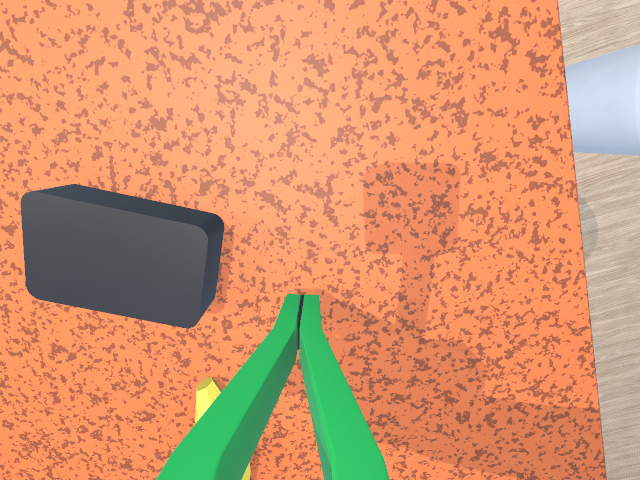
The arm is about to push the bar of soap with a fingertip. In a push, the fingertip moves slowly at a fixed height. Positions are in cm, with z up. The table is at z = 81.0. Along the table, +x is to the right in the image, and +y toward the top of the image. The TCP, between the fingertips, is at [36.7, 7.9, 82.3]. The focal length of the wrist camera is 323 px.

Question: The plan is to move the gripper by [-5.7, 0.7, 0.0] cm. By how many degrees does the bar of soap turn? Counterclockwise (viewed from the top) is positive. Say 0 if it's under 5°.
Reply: -7

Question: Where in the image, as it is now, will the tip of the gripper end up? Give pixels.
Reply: [184, 294]

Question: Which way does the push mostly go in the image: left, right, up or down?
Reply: left

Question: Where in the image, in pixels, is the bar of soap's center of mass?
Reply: [129, 255]

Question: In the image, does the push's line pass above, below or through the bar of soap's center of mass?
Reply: Below it
